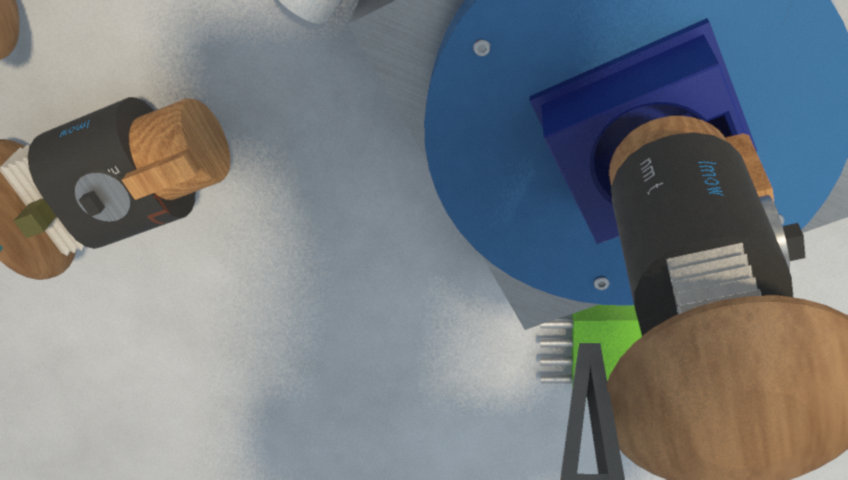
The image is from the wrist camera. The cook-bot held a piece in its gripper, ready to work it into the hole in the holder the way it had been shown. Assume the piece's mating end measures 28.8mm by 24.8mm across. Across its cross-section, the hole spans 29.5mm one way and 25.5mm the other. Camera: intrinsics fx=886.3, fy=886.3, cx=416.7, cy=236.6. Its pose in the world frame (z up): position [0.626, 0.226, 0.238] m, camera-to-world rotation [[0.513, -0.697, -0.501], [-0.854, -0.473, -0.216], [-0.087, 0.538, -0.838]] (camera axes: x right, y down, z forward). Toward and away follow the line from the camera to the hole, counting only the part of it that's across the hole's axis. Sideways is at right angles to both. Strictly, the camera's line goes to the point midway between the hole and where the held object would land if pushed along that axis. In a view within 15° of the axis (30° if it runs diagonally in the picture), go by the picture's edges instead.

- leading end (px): (668, 163)
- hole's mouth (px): (654, 160)
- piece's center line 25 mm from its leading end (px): (691, 239)
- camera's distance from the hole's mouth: 19.9 cm
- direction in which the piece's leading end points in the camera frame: [0.04, -0.64, 0.77]
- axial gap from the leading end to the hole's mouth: 4.3 mm
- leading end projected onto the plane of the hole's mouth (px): (665, 154)

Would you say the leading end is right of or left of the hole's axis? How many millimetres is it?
2.6 mm right

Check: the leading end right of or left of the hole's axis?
right

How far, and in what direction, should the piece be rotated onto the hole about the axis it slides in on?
10 degrees counterclockwise

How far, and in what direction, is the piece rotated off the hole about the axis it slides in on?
10 degrees clockwise

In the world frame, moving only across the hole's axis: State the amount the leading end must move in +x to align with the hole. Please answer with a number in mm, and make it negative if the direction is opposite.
-2.5

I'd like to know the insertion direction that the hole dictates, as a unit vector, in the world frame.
[0.00, 0.00, -1.00]

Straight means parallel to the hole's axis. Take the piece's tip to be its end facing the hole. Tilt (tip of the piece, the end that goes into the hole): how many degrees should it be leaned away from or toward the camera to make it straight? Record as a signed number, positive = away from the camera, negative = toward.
7°

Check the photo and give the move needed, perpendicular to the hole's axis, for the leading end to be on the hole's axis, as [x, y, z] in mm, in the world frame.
[-2.5, 1.0, 0.0]

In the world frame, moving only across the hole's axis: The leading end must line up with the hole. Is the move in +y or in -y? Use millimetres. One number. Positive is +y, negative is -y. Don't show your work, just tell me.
1.0

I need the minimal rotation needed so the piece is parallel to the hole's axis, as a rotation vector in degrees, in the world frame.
[-6, 5, 0]

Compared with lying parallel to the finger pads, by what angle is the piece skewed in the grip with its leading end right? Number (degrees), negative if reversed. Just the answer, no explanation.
1

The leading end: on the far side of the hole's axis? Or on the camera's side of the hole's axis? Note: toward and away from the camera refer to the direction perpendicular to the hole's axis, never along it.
camera's side

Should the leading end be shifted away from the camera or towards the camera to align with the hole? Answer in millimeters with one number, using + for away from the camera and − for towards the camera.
0.7
